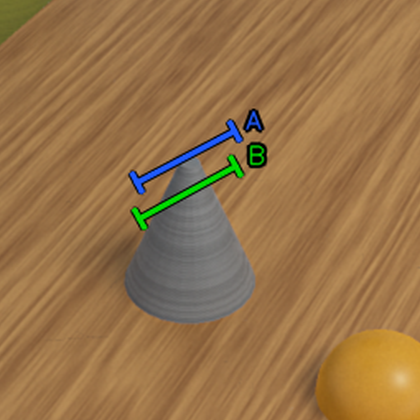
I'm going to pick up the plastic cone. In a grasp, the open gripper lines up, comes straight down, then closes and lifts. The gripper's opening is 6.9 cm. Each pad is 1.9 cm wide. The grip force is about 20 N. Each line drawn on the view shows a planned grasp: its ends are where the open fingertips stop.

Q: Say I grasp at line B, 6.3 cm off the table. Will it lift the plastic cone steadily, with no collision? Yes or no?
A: Yes
